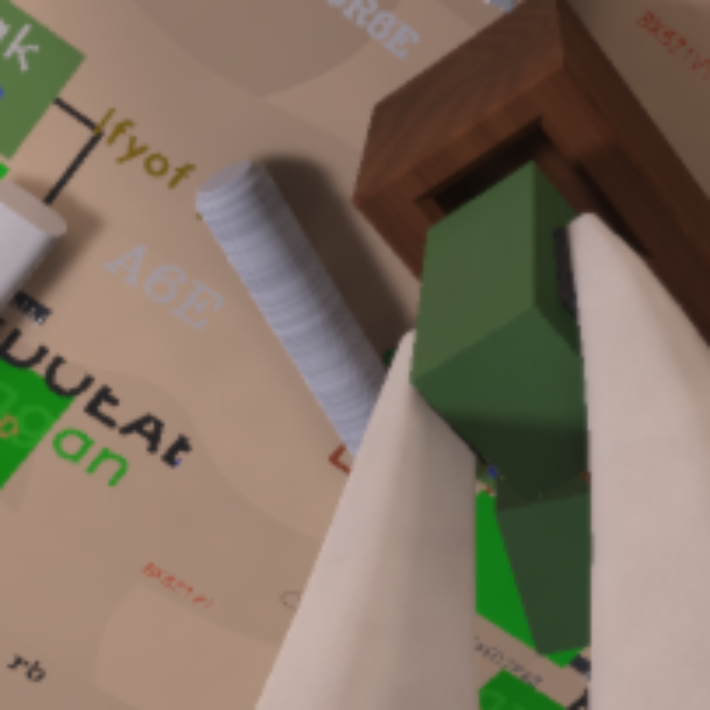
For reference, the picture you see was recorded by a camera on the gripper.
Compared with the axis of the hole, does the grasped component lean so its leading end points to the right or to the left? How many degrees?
1° right

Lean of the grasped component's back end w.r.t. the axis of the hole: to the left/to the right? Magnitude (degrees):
1° left

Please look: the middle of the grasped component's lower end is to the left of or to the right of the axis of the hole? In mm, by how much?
0.9 mm left

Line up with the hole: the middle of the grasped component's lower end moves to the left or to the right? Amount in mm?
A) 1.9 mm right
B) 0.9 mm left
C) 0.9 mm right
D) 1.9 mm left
C

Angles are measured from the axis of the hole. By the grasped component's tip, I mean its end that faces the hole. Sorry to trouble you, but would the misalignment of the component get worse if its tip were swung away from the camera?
No

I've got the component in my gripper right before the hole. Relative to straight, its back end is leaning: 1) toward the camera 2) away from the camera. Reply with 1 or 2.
2

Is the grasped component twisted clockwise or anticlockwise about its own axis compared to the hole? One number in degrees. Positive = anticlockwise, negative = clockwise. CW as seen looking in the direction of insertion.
1

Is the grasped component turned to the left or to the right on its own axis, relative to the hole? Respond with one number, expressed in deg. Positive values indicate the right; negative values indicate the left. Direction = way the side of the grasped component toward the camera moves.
-1
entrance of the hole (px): (535, 230)
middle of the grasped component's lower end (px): (530, 253)
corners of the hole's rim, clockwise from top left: (431, 203), (540, 130), (636, 257), (529, 324)
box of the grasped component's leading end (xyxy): [427, 160, 631, 340]
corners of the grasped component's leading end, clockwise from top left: (427, 229), (532, 160), (631, 277), (528, 340)
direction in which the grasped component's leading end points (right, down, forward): [0.00, -0.52, 0.86]
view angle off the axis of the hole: 25°
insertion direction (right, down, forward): [-0.02, -0.43, 0.90]
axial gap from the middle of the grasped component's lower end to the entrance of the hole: 8.7 mm
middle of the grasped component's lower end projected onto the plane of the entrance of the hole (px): (529, 228)
